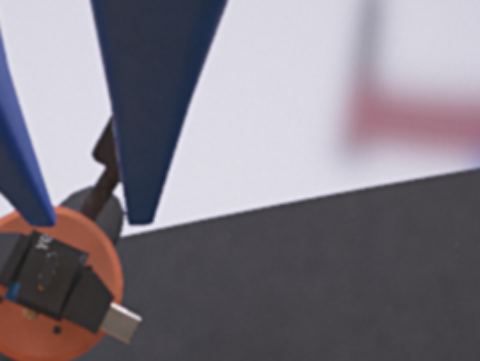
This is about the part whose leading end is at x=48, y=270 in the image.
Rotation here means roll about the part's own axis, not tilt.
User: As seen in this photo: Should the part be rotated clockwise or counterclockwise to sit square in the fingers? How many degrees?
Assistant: 4.7° clockwise

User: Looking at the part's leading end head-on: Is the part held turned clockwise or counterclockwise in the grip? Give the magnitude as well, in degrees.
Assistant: 4.7° counterclockwise

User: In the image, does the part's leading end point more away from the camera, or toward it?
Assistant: toward

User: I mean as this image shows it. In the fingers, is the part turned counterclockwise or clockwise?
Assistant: counterclockwise
